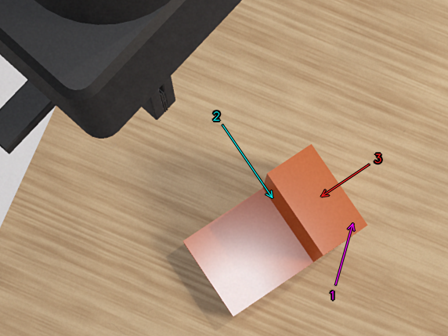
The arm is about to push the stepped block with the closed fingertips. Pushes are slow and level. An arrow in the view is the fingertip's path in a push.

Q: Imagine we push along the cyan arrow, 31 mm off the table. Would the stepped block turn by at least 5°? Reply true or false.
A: false

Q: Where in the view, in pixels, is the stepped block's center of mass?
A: (289, 223)

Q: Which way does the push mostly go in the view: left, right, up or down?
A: down
